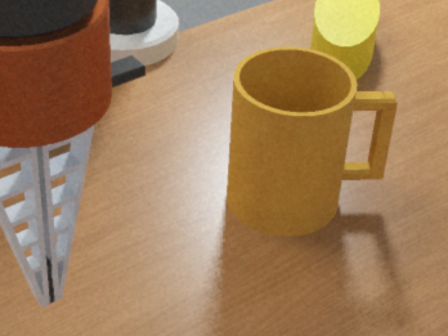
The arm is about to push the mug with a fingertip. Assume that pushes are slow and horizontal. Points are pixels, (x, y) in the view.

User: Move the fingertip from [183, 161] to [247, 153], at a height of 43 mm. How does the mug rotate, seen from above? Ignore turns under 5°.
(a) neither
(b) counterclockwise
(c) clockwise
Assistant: a
